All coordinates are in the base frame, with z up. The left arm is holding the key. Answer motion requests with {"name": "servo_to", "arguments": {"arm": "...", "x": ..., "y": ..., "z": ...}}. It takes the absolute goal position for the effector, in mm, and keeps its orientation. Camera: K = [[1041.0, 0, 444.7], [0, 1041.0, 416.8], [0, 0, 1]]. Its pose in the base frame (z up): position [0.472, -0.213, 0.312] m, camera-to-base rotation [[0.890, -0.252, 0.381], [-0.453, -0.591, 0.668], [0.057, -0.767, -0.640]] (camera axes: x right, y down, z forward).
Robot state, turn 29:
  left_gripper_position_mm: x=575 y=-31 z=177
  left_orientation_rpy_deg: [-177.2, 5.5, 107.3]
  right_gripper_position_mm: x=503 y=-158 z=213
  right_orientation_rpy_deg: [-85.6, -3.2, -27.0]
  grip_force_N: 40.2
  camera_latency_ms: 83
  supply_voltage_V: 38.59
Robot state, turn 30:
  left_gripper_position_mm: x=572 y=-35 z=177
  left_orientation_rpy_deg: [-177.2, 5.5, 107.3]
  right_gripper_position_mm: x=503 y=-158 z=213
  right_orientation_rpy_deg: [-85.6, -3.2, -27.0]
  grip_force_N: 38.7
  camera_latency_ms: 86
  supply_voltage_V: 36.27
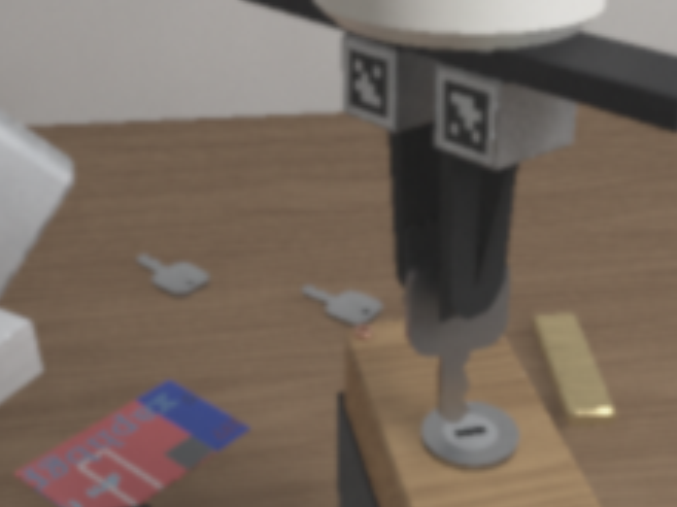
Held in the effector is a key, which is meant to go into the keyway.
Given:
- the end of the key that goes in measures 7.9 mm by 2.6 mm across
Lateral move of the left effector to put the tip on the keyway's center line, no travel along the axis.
{"name": "servo_to", "arguments": {"arm": "left", "x": 577, "y": -36, "z": 177}}

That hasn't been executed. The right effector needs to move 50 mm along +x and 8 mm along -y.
{"name": "servo_to", "arguments": {"arm": "right", "x": 553, "y": -166, "z": 213}}
